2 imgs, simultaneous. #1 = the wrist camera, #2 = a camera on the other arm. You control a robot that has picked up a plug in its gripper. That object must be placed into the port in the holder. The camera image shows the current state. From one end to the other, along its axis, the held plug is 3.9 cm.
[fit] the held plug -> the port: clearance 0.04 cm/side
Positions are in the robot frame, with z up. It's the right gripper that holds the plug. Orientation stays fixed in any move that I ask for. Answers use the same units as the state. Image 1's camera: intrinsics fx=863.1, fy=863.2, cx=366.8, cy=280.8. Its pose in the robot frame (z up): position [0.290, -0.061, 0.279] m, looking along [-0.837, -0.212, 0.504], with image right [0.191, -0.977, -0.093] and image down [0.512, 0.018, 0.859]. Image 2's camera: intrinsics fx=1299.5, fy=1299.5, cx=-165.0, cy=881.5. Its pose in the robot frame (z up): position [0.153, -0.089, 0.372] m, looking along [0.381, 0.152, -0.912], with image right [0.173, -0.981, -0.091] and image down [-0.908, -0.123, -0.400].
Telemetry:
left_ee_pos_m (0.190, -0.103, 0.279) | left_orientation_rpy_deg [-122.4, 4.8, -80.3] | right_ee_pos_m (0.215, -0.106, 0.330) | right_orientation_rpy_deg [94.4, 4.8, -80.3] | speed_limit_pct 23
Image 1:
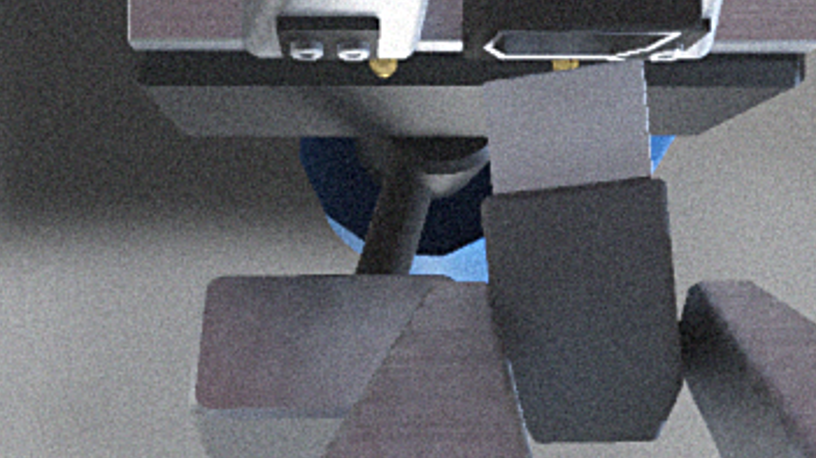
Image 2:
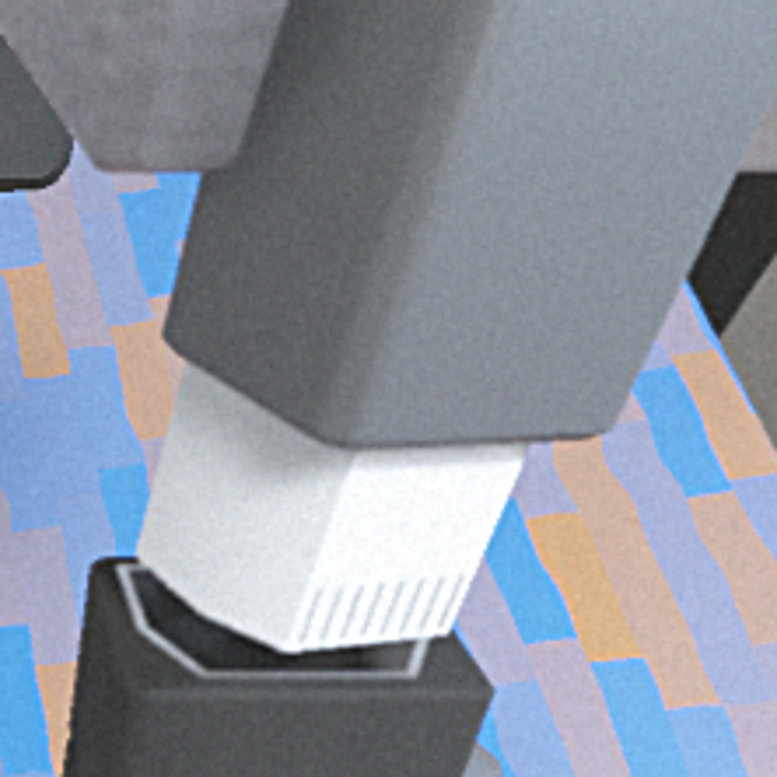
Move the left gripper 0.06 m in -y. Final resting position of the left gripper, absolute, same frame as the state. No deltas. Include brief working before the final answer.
Now at (0.190, -0.103, 0.279)
Move by (0.000, -0.060, 0.000)
x: 0.190 + 0.000 = 0.190
y: -0.103 - 0.060 = -0.163
z: 0.279 + 0.000 = 0.279
So: (0.190, -0.163, 0.279)
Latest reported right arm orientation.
[94.4, 4.8, -80.3]
